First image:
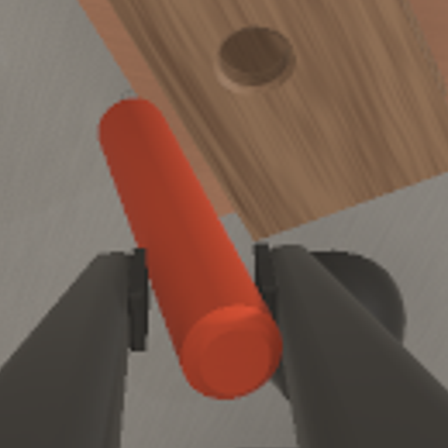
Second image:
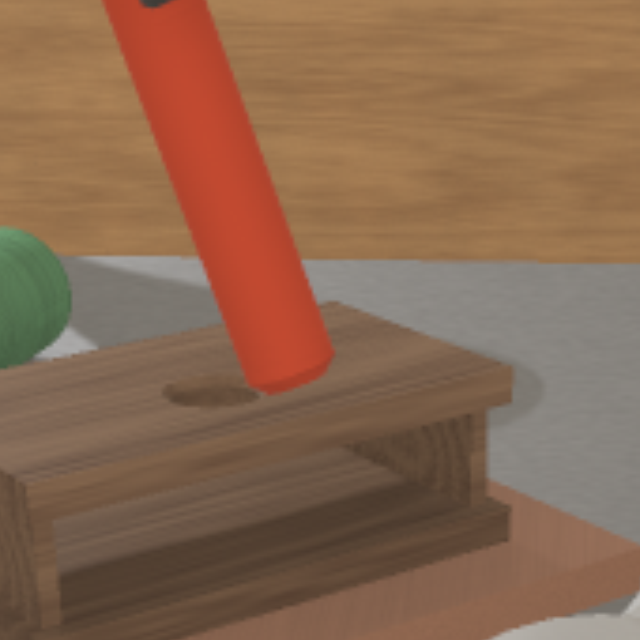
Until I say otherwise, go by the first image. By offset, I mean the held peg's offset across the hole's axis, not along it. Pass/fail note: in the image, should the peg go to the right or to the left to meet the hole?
To the right
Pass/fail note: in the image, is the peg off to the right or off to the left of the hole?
Off to the left
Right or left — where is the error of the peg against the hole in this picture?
Left
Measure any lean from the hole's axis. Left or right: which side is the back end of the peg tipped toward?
Right
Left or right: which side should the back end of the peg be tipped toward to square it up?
Left
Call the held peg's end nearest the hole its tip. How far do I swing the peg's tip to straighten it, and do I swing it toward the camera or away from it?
17°, toward the camera
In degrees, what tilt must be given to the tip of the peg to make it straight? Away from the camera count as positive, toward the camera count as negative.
-17°
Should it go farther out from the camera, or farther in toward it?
Farther in toward the camera, 8 mm.
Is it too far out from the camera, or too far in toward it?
Too far out from the camera, 8 mm.
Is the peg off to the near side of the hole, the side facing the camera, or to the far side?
far
